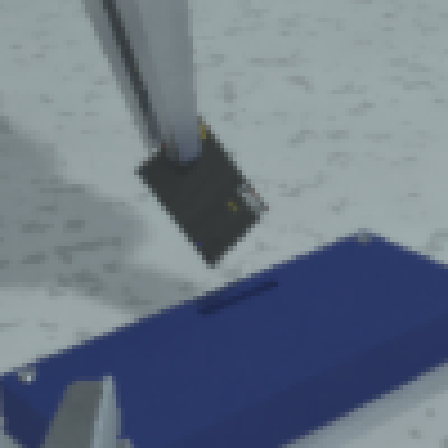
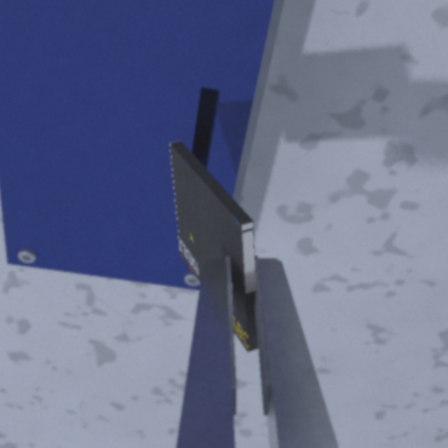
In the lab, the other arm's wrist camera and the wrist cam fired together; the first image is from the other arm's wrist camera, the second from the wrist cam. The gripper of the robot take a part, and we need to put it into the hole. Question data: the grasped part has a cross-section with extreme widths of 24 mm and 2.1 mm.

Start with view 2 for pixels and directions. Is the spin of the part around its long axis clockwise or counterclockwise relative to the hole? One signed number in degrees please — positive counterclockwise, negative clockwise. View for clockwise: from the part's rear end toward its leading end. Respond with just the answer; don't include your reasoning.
+7.7

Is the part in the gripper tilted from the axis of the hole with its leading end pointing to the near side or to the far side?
Far side

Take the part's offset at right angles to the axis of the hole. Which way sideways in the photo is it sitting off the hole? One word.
left

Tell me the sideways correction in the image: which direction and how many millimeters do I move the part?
Right, 2.9 mm

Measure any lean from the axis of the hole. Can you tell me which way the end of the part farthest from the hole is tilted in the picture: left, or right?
Right

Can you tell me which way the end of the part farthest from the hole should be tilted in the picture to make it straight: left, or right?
Left

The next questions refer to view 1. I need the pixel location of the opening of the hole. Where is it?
x=239, y=297

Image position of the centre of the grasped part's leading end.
x=241, y=239

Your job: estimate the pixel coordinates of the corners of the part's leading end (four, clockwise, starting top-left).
x=265, y=211, x=270, y=210, x=215, y=268, x=210, y=269

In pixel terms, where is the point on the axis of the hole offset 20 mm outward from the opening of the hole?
x=235, y=229

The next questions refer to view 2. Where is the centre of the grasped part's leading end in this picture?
x=180, y=198

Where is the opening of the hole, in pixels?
x=203, y=136

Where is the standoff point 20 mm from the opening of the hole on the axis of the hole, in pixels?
x=194, y=210

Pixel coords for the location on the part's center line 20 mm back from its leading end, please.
x=220, y=251

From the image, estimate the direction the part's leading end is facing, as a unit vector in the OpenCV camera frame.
[-0.35, -0.39, 0.85]

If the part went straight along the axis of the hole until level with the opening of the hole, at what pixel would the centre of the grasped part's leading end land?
x=189, y=132

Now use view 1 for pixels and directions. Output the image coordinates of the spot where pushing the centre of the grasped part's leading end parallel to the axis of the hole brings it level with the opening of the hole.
x=244, y=301

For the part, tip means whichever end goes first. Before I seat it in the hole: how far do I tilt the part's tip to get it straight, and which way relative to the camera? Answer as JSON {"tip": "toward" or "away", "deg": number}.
{"tip": "away", "deg": 6.7}

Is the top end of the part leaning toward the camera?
No
